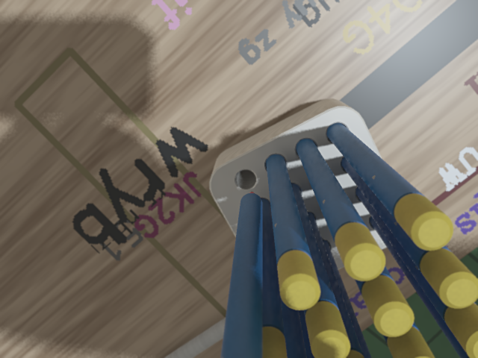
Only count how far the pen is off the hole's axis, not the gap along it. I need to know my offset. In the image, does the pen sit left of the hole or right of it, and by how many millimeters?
Right of it, 2.5 mm
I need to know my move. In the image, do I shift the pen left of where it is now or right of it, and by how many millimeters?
Left of it, 2.5 mm
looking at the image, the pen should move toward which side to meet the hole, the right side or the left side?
the left side
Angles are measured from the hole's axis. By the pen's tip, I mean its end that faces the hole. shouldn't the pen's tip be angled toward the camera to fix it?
no
